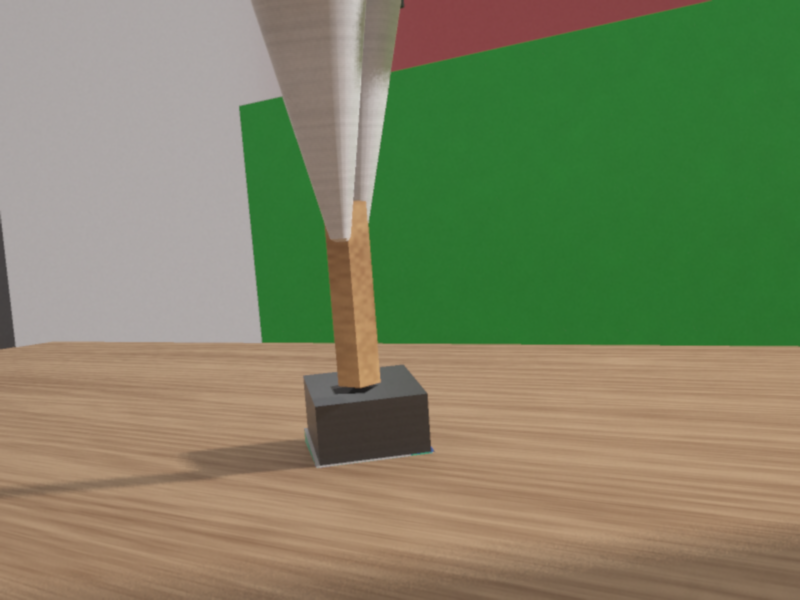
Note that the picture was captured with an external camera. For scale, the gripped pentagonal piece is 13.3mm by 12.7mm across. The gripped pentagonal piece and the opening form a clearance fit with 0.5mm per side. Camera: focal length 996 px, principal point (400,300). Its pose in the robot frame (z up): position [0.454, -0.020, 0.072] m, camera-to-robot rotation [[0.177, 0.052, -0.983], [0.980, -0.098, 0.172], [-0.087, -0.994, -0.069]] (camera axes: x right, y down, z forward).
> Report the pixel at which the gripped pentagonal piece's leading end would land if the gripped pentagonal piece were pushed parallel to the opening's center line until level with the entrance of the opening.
(360,399)
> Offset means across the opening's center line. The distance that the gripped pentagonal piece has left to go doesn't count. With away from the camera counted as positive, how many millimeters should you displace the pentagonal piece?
15.0 mm
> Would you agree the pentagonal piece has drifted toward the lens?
Yes
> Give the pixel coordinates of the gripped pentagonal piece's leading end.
(359,382)
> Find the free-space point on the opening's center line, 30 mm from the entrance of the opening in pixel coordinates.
(345,299)
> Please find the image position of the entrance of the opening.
(352,388)
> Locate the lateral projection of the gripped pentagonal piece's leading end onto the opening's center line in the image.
(351,371)
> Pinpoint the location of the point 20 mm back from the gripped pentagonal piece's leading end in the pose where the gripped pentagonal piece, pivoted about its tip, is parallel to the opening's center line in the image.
(354,321)
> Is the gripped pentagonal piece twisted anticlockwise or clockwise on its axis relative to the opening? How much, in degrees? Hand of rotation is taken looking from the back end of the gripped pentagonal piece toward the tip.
23 deg clockwise
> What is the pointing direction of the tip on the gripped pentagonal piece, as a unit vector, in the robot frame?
[-0.08, 0.00, -1.00]
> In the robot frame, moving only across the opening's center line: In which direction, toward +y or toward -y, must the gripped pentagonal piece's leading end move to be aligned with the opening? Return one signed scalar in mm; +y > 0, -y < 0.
-0.4
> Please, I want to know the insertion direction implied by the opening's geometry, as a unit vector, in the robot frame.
[-0.12, 0.00, -0.99]
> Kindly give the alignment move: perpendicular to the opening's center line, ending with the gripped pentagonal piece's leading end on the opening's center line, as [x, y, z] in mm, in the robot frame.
[-15.0, -0.4, 1.7]
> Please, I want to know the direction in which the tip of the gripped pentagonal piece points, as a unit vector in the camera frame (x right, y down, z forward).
[0.07, 0.99, 0.14]
